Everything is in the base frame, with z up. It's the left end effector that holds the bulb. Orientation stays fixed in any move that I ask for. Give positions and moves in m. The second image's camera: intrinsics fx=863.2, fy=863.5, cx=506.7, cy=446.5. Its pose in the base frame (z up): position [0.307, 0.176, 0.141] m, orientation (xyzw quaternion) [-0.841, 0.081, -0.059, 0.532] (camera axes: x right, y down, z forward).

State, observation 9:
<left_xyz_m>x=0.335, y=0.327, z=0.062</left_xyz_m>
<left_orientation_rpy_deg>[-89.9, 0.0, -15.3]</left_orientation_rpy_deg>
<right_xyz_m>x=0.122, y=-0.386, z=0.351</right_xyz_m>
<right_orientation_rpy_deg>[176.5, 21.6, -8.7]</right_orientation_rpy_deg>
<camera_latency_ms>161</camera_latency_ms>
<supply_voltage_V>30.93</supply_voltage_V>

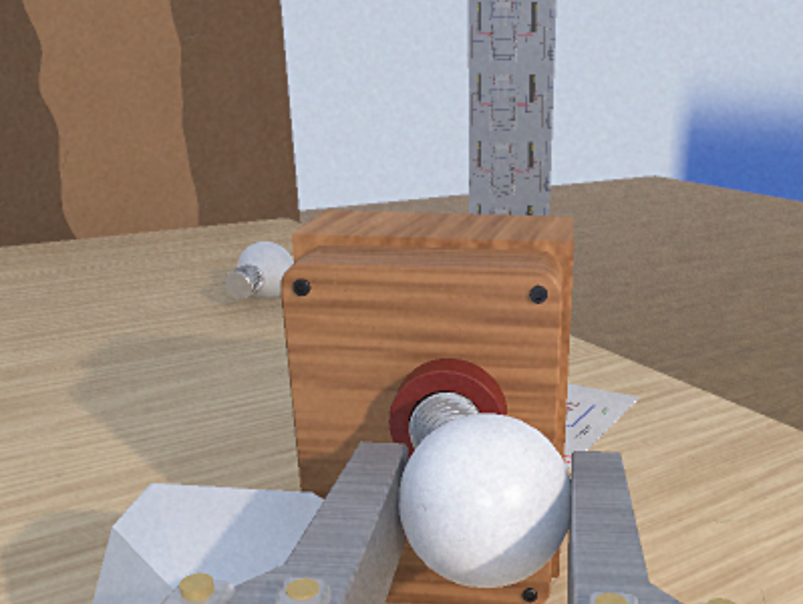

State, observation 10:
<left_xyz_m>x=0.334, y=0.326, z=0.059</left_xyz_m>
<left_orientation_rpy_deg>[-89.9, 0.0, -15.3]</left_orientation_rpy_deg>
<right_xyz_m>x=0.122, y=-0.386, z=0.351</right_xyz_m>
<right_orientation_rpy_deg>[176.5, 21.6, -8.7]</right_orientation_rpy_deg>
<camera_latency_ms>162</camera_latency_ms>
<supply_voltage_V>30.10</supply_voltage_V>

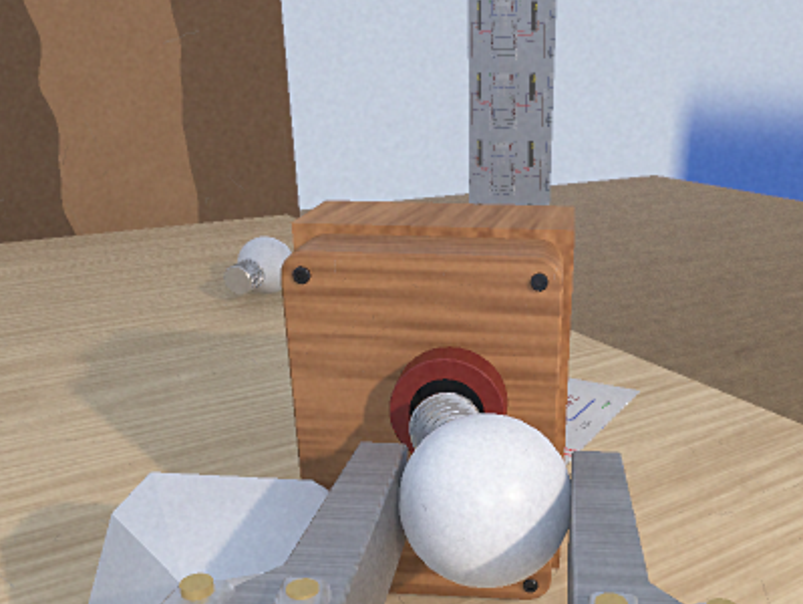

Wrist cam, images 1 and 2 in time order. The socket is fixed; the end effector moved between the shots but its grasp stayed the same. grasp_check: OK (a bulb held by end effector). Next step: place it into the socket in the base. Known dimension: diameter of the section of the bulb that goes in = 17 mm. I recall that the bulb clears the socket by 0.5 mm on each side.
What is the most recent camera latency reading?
162 ms
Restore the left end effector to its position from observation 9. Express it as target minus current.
x=0.001, y=0.001, z=0.003
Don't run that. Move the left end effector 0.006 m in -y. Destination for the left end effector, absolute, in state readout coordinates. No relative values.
x=0.334, y=0.320, z=0.059
